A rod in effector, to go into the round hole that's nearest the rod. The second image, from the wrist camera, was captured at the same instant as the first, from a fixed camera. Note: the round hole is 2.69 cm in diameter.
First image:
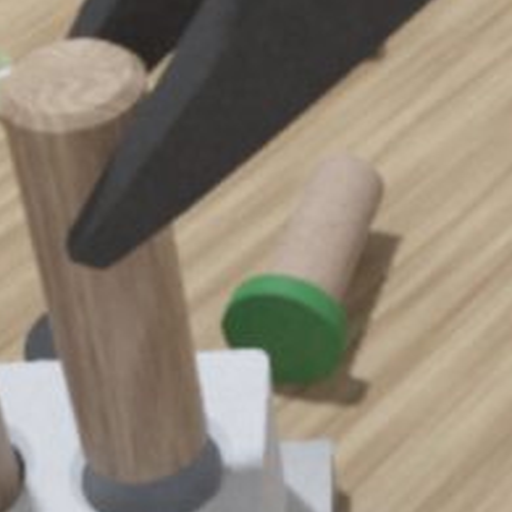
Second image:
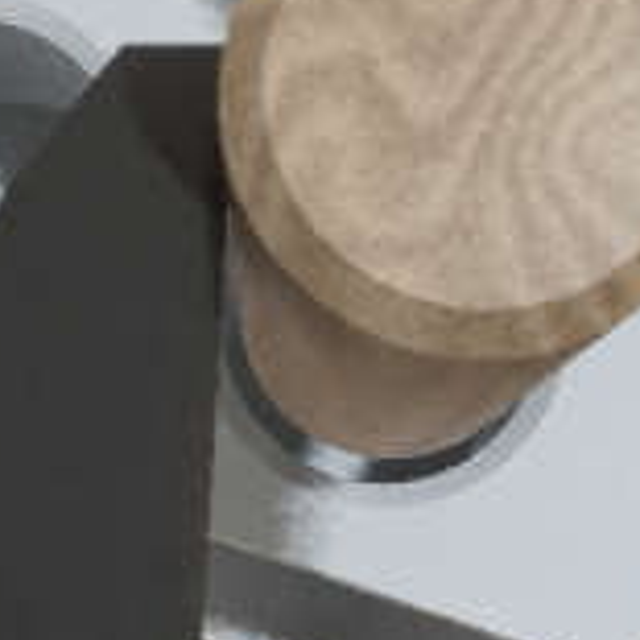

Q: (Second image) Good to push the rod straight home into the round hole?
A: Yes. It's lined up and straight, so slide it straight in.
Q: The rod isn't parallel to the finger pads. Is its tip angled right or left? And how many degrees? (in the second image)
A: left, 1.6°
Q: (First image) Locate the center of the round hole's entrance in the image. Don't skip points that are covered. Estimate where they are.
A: [150, 464]
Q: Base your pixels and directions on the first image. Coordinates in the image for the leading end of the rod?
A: [145, 440]
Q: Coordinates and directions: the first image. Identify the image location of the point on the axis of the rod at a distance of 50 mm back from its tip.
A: [103, 239]
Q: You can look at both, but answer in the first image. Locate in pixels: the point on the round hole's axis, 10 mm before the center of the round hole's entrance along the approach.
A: [142, 427]
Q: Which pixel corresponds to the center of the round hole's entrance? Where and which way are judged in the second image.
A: [384, 319]
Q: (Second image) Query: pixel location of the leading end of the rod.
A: [388, 311]
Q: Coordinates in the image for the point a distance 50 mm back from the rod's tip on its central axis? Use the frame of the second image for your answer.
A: [431, 212]
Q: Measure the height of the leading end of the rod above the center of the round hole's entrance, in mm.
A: 6.4 mm
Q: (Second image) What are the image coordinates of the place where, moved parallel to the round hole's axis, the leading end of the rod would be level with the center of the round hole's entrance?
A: [384, 320]
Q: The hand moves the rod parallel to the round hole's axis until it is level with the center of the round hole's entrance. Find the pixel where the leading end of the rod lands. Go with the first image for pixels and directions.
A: [150, 464]
